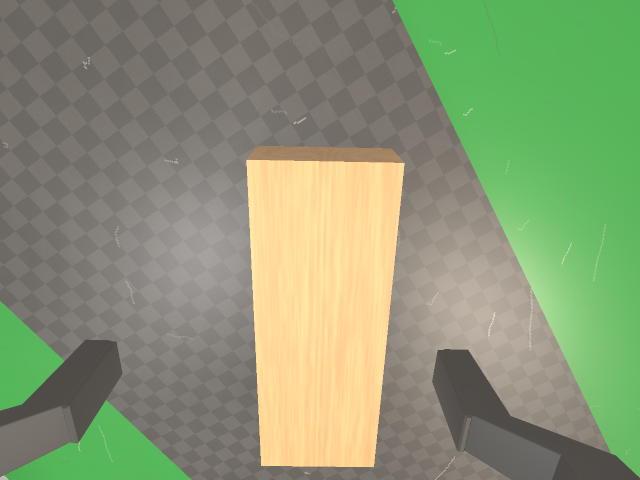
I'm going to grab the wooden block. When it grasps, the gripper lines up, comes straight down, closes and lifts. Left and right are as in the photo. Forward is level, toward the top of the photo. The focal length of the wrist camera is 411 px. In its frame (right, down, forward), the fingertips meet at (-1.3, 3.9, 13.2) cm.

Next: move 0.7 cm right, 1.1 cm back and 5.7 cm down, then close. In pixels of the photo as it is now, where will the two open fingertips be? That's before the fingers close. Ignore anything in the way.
(195, 295) and (414, 301)

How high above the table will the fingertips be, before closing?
1.0 cm

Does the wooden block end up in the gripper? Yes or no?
Yes

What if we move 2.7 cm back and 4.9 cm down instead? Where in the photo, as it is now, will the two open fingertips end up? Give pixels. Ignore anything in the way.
(180, 334) and (401, 340)

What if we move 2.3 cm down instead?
(147, 317) and (418, 324)
